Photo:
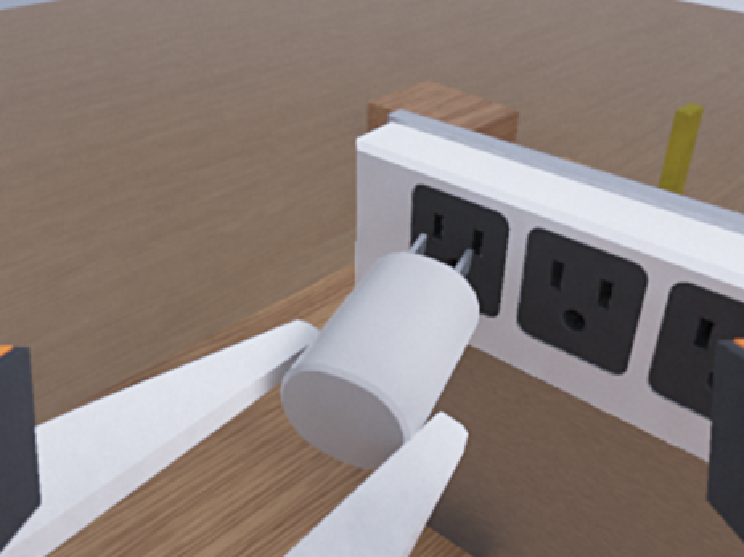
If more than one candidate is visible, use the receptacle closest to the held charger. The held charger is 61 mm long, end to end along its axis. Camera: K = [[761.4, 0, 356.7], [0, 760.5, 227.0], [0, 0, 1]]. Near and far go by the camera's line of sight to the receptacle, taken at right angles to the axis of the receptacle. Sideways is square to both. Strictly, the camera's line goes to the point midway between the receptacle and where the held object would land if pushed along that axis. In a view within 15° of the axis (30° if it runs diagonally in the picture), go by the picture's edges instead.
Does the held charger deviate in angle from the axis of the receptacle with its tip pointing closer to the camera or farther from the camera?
farther

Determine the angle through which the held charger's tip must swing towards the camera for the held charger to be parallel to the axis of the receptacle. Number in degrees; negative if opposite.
8

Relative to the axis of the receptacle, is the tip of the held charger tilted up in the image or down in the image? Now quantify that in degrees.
up, 13°

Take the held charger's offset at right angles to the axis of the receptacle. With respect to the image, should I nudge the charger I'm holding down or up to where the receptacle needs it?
up

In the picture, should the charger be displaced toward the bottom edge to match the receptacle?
No

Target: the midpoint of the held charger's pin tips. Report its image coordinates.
(443, 266)

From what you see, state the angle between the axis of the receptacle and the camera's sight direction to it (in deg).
44°

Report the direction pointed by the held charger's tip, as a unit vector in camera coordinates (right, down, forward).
[0.43, -0.48, 0.76]

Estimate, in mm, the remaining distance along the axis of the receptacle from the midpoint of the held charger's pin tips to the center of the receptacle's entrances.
7.7 mm

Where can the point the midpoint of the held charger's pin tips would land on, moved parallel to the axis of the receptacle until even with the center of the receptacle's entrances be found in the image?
(459, 254)

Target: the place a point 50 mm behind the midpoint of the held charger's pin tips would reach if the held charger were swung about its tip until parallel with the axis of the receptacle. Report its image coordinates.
(314, 359)

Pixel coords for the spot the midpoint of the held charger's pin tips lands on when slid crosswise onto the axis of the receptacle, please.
(439, 262)

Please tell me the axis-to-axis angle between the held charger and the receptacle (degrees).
15°
